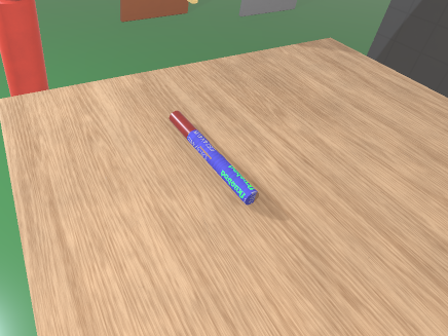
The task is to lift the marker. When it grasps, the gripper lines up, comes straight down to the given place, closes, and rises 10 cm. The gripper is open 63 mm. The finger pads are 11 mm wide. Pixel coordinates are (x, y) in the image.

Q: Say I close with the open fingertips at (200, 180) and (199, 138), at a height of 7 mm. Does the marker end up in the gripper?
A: No.
